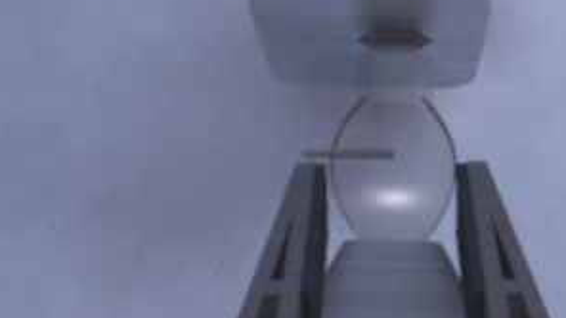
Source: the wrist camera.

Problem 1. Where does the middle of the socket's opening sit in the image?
[394, 40]
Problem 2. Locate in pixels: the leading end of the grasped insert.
[394, 56]
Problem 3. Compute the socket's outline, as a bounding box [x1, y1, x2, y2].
[358, 27, 431, 52]
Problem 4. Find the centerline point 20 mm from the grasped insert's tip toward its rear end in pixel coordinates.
[393, 168]
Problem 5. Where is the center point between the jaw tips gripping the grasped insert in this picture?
[391, 198]
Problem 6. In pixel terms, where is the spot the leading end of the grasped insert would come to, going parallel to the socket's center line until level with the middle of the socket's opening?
[394, 40]
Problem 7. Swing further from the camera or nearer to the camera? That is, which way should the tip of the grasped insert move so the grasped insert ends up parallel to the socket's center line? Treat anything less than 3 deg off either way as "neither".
neither
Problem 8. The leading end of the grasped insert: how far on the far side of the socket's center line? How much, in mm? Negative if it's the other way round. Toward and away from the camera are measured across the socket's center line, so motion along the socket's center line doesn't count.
0
